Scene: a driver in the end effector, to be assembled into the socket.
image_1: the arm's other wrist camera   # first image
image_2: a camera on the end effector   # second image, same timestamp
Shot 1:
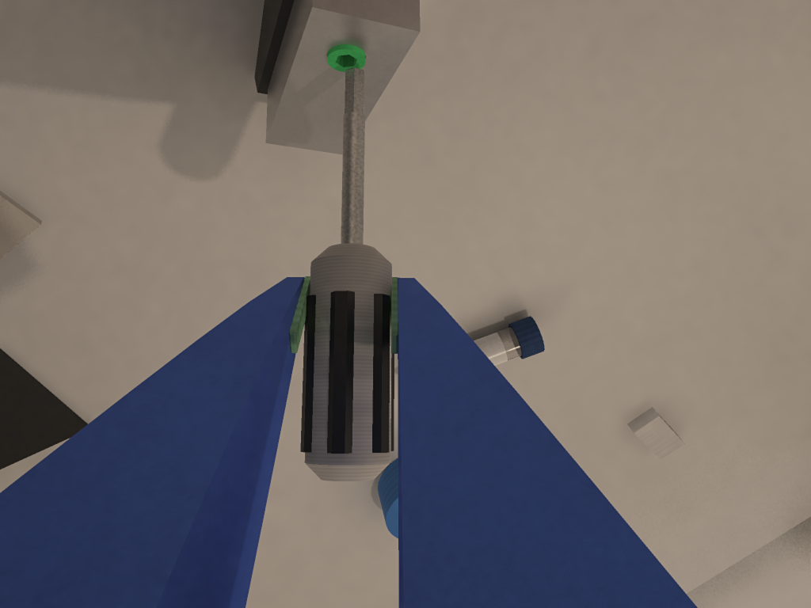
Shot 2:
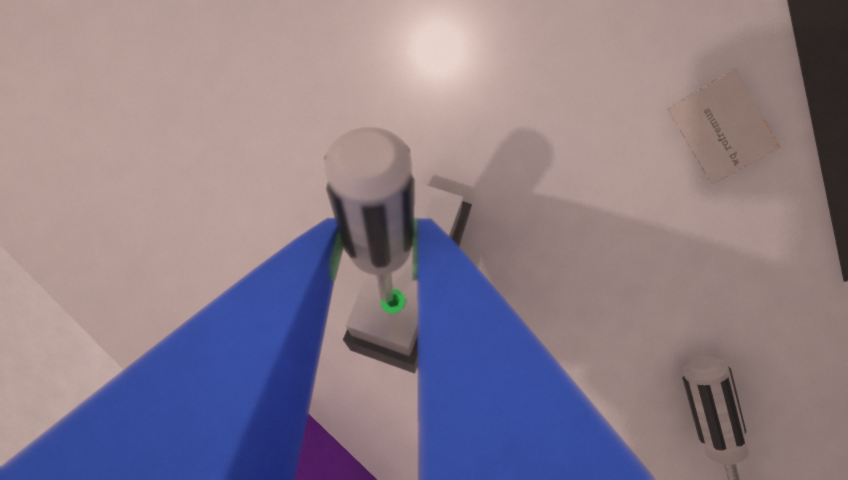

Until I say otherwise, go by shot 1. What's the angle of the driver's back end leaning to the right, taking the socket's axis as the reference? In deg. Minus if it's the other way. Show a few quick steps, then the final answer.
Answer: Tip at (355,72)
50 mm back along its center line: (350,307)
If it were straight, that would be at (354,305)
The difference has a component of 3.8 px to the left
At about 5.21 px/mm, that's 3.8 / 5.21 = 0.7 mm
Its back end leans asin(0.7 / 50) = 1° that way, so its tip points to the right
Answer: -1

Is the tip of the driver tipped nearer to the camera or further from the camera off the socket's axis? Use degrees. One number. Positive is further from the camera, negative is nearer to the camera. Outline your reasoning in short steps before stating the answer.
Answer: Tip at (355,72)
50 mm back along its center line: (350,307)
If it were straight, that would be at (354,305)
The difference has a component of 2.7 px further from the camera
At about 1.16 px/mm, that's 2.7 / 1.16 = 2.3 mm
Its back end leans asin(2.3 / 50) = 3° that way, so its tip points nearer to the camera
Answer: -3

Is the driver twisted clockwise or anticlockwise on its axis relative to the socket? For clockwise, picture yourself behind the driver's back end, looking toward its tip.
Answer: Anticlockwise
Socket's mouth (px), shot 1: (346,61)
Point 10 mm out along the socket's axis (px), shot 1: (346,104)
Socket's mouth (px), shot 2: (392,300)
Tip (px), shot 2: (386,296)
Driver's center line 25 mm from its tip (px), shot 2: (383,268)
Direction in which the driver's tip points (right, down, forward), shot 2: [-0.02, 0.41, 0.91]
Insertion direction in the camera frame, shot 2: [0.00, 0.37, 0.93]
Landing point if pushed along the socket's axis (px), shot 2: (387,298)
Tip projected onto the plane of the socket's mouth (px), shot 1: (355,62)

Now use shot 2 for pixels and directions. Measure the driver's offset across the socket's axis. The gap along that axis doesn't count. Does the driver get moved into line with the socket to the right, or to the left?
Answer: right

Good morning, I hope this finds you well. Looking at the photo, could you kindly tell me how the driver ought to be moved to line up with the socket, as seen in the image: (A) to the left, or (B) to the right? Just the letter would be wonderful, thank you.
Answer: B
